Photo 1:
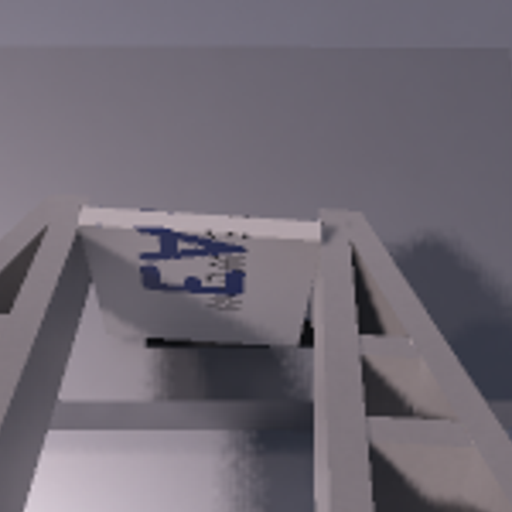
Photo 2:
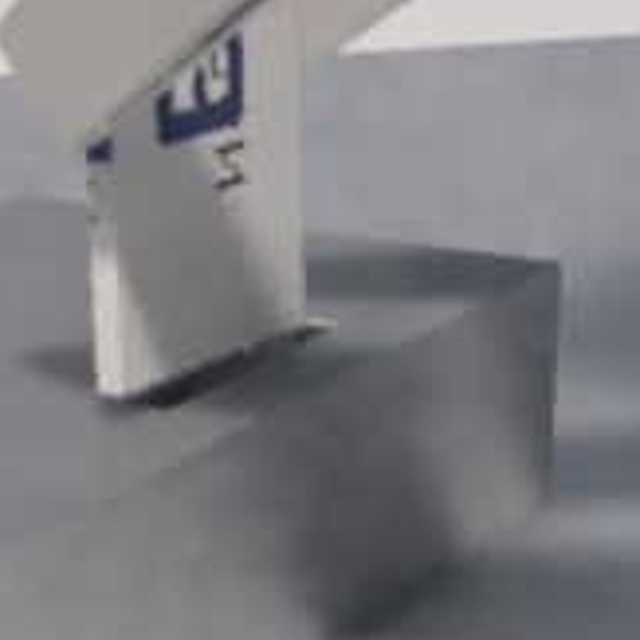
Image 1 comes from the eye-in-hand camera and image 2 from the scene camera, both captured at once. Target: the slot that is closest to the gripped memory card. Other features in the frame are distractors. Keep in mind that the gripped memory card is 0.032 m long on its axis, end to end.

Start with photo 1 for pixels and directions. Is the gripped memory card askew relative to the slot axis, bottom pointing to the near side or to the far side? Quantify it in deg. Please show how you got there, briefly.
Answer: If it were straight, the gripped memory card would be seen about 16° from end-on
It's seen about 20° from end-on
Its rear end leans 20 - 16 = 4° to the far side, so its bottom points to the near side
Final answer: 4 deg to the near side
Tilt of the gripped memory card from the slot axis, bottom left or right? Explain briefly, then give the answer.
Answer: Bottom at x=202, y=333
30 mm back along its center line: x=201, y=231
If it were straight, that would be at x=191, y=250
The difference has a component of 10.3 px right
At about 10.03 px/mm, that's 10.3 / 10.03 = 1.0 mm
Its rear end leans asin(1.0 / 30) = 2° that way, so its bottom points left
Final answer: left
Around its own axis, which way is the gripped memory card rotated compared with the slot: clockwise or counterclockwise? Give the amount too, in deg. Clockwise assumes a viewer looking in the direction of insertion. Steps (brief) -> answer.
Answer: Across its bottom, its midline runs from x=107, y=327 to x=297, y=340
Matched to the slot, that would run from x=107, y=332 to x=298, y=335
So it's rolled about 3° clockwise
Final answer: 3 deg clockwise
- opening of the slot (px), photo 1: x=246, y=332
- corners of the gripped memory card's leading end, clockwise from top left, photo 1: x=108, y=319, x=298, y=332, x=297, y=347, x=106, y=335
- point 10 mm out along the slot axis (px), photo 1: x=246, y=309
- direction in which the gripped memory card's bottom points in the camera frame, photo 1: [-0.03, 0.39, 0.92]
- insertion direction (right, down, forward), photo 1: [0.00, 0.33, 0.94]
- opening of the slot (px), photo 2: x=234, y=362
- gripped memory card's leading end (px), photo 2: x=204, y=359
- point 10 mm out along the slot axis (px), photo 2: x=236, y=226
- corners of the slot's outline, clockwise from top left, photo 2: x=125, y=402, x=297, y=318, x=337, y=324, x=167, y=409
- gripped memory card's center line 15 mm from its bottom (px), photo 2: x=196, y=147
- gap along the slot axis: 1.6 mm
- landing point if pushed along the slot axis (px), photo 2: x=204, y=382
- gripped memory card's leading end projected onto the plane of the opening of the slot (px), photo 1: x=203, y=337
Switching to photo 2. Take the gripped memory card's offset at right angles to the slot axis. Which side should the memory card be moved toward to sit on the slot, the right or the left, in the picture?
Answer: right
